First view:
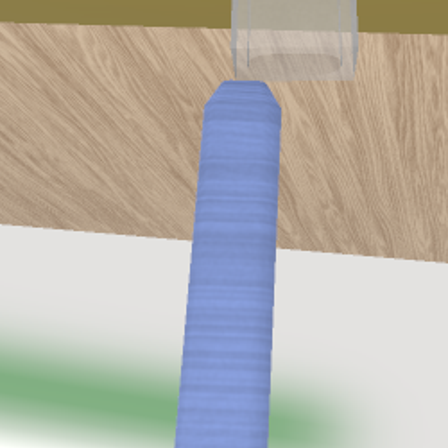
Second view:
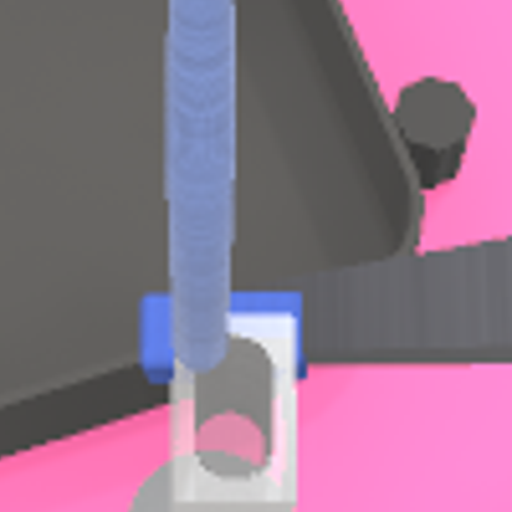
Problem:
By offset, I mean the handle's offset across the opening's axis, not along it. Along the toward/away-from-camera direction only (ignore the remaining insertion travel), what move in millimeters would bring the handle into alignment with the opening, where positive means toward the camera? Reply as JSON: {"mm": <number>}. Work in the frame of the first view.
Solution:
{"mm": 3.7}
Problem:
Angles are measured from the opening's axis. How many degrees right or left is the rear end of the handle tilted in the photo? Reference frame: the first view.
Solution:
2° left.
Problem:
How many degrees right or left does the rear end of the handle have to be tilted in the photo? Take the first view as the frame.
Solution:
2° right.
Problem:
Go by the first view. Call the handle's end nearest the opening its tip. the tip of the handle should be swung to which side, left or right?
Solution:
left
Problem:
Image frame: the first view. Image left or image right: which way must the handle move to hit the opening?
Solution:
Image right
